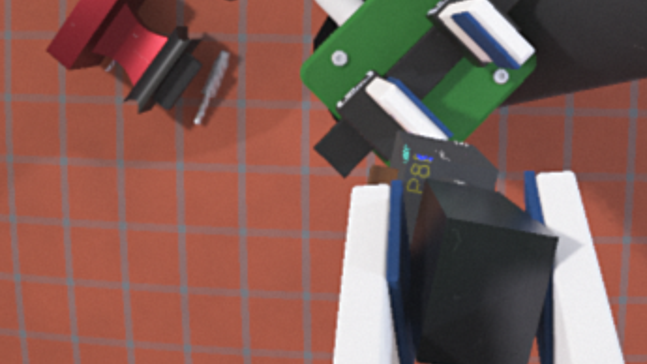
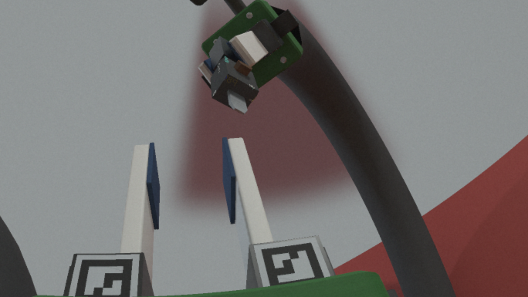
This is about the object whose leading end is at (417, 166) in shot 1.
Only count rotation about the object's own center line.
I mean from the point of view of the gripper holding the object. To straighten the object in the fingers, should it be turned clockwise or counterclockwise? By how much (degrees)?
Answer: Counterclockwise, 16.5°

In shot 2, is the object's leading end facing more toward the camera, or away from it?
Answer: Toward

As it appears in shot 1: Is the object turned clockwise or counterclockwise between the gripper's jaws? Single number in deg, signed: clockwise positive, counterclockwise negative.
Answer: 16.5

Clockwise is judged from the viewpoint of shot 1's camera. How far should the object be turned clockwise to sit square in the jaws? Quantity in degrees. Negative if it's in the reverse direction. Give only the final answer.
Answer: -16.5
